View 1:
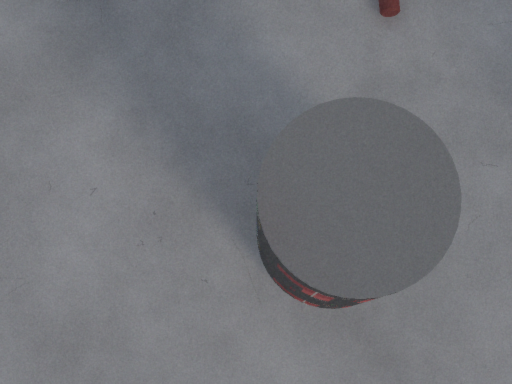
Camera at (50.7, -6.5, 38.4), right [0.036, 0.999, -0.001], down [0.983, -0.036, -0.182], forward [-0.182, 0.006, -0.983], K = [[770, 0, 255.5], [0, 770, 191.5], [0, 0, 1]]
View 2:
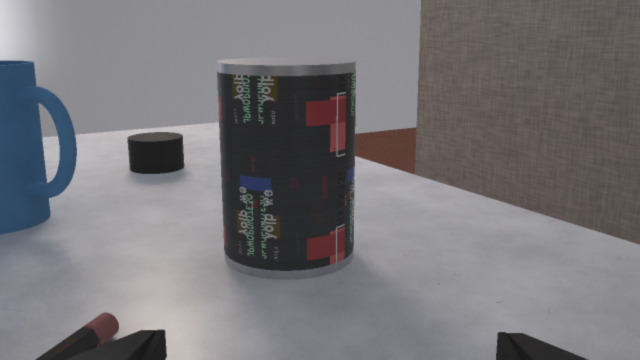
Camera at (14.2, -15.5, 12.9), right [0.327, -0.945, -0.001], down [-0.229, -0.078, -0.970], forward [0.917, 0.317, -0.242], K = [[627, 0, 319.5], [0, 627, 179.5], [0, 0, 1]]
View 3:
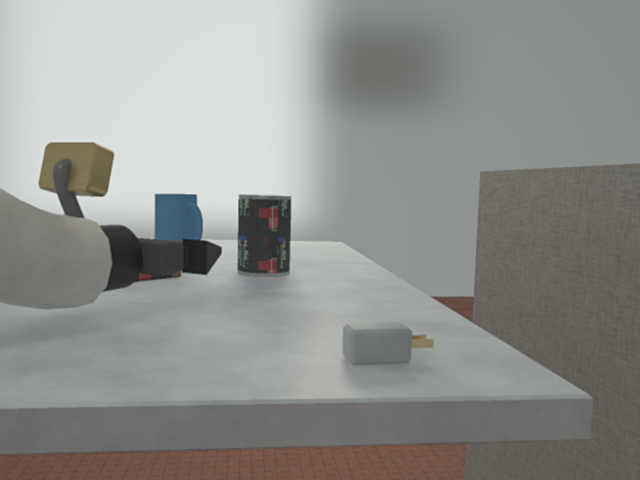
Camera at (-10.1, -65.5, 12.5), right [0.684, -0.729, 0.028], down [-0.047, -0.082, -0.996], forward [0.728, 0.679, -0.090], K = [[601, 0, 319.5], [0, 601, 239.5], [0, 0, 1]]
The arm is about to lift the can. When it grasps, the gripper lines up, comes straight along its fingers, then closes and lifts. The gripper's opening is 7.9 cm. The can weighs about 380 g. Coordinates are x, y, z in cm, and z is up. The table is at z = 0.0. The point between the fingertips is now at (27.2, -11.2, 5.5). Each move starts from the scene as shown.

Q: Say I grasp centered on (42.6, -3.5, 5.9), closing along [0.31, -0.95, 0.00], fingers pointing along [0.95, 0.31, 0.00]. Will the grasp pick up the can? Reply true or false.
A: false

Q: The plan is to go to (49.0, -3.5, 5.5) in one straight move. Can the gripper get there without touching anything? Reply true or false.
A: false

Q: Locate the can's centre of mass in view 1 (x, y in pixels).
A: (342, 218)

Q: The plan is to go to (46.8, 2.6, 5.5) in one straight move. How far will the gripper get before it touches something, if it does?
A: About 17.8 cm
